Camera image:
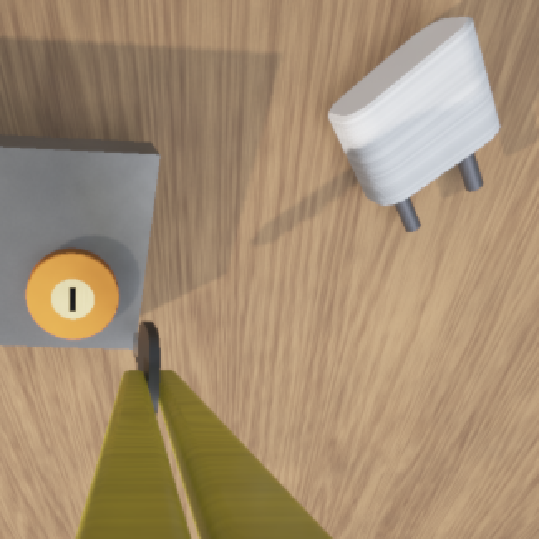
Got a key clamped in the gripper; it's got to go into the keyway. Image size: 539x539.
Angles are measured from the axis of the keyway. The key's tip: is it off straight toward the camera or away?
Away, by 18°.
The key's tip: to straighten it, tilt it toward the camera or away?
Toward, by 18°.
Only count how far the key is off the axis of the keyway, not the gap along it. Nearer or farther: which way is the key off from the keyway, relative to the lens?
Farther
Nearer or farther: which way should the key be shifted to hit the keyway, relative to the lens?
Nearer
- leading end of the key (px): (135, 342)
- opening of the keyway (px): (72, 299)
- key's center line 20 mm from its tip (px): (141, 358)
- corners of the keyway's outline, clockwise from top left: (69, 286), (76, 287), (75, 312), (68, 311)
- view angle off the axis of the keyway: 26°
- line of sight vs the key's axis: 16°
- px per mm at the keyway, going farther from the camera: 2.7
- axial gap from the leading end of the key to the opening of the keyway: 0.6 mm
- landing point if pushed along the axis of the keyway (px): (135, 341)
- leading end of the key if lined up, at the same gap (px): (72, 300)
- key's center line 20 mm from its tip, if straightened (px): (140, 375)
